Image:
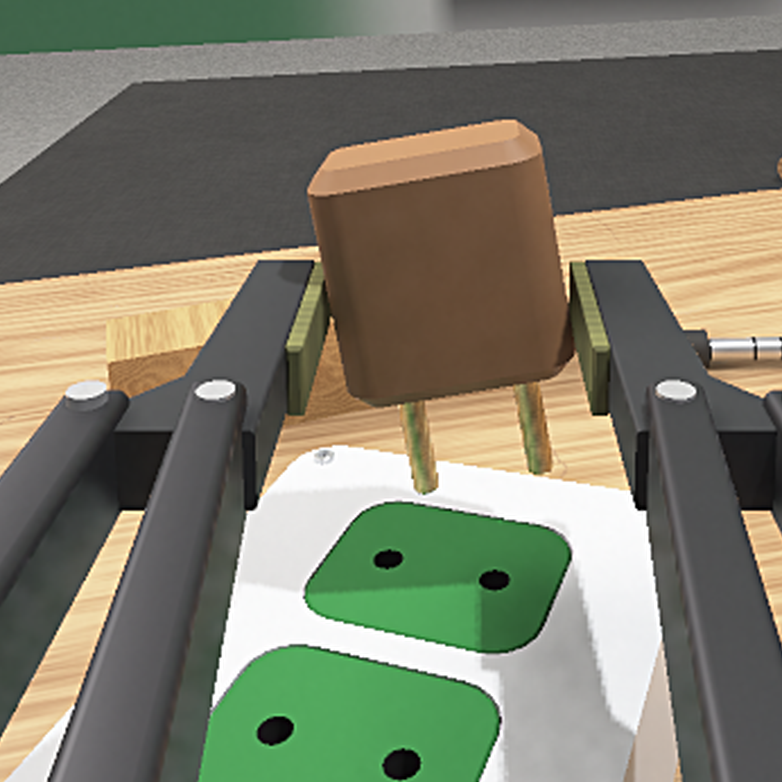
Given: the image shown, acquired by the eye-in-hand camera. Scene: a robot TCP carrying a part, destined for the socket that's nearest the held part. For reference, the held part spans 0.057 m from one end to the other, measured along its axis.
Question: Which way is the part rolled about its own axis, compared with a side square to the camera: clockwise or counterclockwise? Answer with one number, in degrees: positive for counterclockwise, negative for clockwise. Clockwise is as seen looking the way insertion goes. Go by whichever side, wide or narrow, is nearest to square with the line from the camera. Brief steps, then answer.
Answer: Across its bottom, its midline runs from [415, 490] to [553, 467]
Square to the camera, that would run from [414, 493] to [553, 465]
So it's rolled about 4° clockwise
So: -4
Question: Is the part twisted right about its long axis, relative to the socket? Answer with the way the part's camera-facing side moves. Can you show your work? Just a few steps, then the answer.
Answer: Across its bottom, its midline runs from [415, 490] to [553, 467]
Matched to the socket, that would run from [420, 477] to [551, 481]
So it's rolled about 21° right
So: yes
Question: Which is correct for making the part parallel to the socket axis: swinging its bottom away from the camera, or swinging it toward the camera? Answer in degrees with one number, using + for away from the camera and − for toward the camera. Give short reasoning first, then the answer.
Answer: If it were straight, the part would be seen about 58° from end-on
It's seen about 61° from end-on
Its tail end leans 61 - 58 = 3° away from the camera, so its bottom points toward the camera
So: 3
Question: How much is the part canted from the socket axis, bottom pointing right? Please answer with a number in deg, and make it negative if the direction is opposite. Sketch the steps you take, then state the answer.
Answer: Bottom at [484, 479]
50 mm back along its center line: [429, 187]
If it were straight, that would be at [468, 188]
The difference has a component of 38.6 px left
At about 6.37 px/mm, that's 38.6 / 6.37 = 6.1 mm
Its tail end leans asin(6.1 / 50) = 7° that way, so its bottom points right
So: 7
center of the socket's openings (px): [440, 569]
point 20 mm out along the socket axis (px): [433, 460]
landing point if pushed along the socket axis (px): [488, 563]
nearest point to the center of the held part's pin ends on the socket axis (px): [435, 485]
